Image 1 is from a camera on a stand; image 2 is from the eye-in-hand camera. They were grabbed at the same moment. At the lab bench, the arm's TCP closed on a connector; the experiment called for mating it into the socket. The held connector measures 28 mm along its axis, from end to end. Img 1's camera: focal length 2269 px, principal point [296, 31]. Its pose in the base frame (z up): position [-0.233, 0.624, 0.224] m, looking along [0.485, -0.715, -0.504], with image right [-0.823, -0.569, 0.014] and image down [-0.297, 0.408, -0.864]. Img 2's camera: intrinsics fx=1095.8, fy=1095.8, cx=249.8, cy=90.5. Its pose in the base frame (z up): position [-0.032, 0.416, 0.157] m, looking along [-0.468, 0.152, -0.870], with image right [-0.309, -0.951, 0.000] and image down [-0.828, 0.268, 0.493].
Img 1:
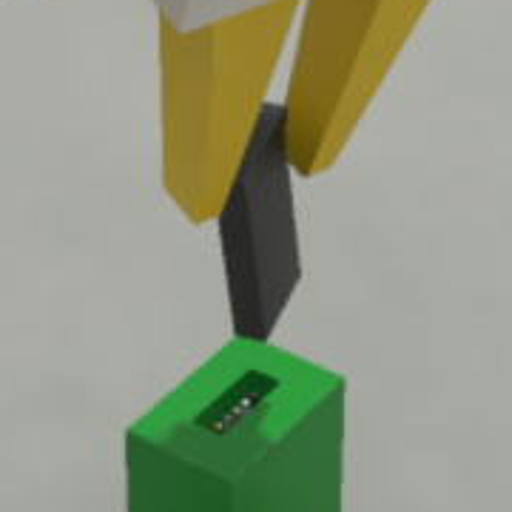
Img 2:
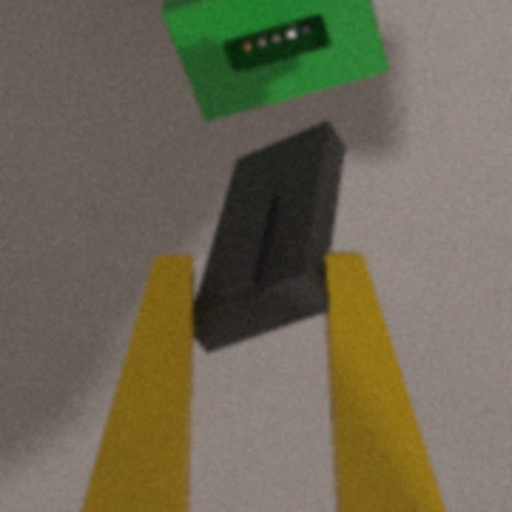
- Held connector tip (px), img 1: [268, 305]
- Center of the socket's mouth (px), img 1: [236, 401]
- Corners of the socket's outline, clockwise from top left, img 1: [190, 421], [251, 367], [282, 381], [222, 436]
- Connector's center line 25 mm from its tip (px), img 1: [249, 157]
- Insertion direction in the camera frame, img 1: [-0.01, 0.86, 0.50]
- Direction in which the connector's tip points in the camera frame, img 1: [0.09, 0.79, 0.61]
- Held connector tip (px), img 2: [290, 152]
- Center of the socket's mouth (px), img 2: [277, 43]
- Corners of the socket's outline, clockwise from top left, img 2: [221, 41], [321, 12], [332, 46], [233, 74]
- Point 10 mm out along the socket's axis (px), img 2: [278, 81]
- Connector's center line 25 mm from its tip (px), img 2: [259, 295]
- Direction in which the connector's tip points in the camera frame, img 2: [0.15, -0.52, 0.84]
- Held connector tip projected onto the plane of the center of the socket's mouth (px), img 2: [285, 78]
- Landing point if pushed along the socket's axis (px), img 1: [267, 417]
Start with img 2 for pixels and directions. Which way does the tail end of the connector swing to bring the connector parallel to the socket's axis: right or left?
Right
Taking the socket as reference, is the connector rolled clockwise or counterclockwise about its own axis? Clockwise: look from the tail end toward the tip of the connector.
Counterclockwise
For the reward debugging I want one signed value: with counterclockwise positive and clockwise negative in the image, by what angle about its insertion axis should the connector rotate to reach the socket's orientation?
-14°
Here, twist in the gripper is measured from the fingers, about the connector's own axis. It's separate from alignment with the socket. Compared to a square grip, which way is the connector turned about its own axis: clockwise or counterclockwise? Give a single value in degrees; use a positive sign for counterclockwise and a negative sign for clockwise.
31
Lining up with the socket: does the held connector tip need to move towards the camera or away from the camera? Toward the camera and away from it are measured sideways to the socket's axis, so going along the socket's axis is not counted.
Towards
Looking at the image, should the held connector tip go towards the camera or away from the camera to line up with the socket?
Towards
